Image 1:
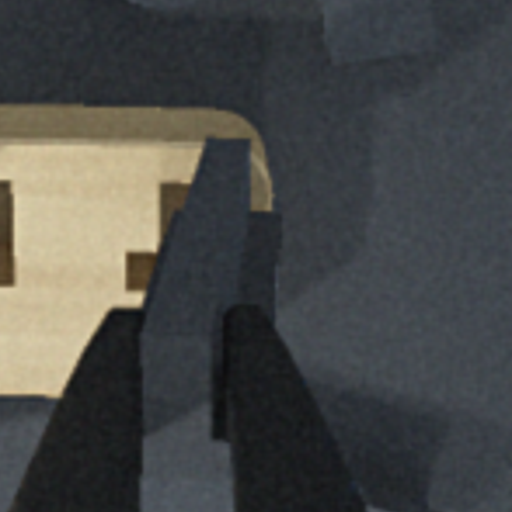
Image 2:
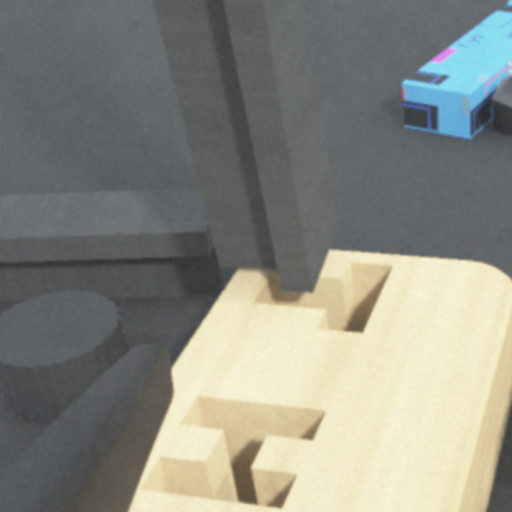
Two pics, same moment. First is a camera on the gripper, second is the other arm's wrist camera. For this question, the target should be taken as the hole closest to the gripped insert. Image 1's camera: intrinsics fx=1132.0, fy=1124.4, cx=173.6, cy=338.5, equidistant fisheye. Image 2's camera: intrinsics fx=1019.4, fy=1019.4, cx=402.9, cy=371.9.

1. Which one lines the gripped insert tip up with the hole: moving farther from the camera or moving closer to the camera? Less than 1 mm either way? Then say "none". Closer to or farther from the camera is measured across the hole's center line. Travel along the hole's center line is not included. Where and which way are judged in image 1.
farther

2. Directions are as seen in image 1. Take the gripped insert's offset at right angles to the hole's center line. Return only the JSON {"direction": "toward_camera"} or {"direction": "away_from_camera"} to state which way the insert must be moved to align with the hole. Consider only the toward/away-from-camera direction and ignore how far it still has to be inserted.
{"direction": "away_from_camera"}

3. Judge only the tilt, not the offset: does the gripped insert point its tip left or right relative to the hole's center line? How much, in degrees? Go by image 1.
right, 6.5°

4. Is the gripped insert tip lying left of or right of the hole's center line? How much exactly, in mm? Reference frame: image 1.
right, 9.3 mm

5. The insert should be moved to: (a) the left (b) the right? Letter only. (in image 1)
a
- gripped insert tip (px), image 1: (228, 189)
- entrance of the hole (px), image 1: (185, 239)
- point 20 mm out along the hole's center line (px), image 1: (186, 277)
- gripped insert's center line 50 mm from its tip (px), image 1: (205, 289)
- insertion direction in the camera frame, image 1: [0.00, -0.45, 0.89]
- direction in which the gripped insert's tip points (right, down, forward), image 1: [0.12, -0.45, 0.89]
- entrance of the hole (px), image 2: (320, 292)
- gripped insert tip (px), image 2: (275, 256)
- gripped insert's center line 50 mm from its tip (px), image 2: (230, 32)
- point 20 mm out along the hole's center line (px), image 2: (309, 205)
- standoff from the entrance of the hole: 2.6 mm
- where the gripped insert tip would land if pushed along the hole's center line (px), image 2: (277, 266)
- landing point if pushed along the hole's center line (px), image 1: (227, 185)
